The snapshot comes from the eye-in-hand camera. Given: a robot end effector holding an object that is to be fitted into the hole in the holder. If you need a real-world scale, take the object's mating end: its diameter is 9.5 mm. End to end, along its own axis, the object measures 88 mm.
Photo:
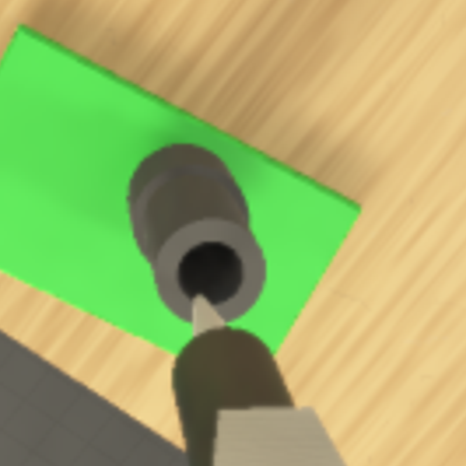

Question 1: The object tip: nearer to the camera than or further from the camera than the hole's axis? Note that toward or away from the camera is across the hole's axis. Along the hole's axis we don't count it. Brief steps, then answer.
Tip at [199, 300], hole at [210, 273]
Gap along the axis ≈ 3.1 mm
Pushed straight in, it lands at [197, 295]
Its miss has a component of 15.8 px further from the camera
Scale that way ≈ 5.57 px/mm
Offset = 15.8 / 5.57 = 2.8 mm
So: Further
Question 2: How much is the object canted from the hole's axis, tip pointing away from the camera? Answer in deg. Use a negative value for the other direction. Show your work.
If it were straight, the object would be seen about 20° from end-on
It's seen about 20° from end-on
Its tail end leans 20 - 20 = 0°
So: 0
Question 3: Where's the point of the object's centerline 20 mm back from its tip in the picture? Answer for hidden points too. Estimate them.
[213, 344]
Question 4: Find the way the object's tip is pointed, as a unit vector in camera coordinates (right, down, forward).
[-0.09, -0.30, 0.95]
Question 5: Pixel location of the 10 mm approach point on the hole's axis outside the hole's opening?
[217, 292]
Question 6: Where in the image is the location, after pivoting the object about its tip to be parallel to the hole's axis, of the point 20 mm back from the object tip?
[213, 344]
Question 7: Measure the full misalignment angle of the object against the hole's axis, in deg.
0
